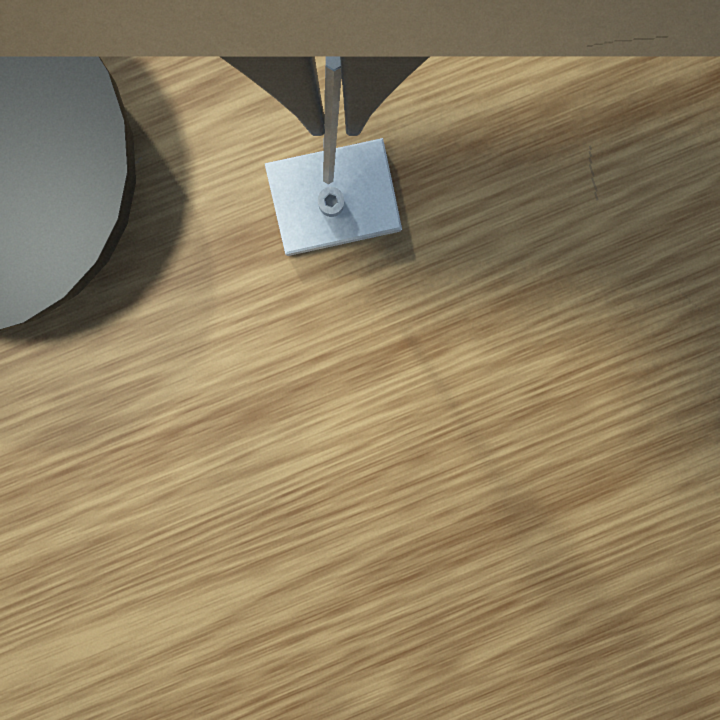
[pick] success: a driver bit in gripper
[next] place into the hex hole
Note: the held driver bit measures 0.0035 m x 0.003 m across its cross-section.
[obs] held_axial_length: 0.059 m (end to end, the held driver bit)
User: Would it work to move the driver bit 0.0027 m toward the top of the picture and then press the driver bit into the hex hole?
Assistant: No. That move goes the wrong way. Swing the driver bit's back end 2.6° left and 5.5° toward the bottom of the picture, pivoting on its tip. Turn it 12.3° counterclockwise, as seen from its back end. Move the driver bit 0.0027 m toward the bottom of the picture. Then guide it straight in.
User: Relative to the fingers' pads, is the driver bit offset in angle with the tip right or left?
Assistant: Left
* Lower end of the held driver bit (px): [328, 178]
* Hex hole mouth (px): [330, 200]
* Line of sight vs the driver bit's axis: 19.7°
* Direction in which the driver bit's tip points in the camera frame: [-0.08, 0.01, 1.00]
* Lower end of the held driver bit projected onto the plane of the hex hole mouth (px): [329, 191]
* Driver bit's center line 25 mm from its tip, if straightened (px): [325, 152]
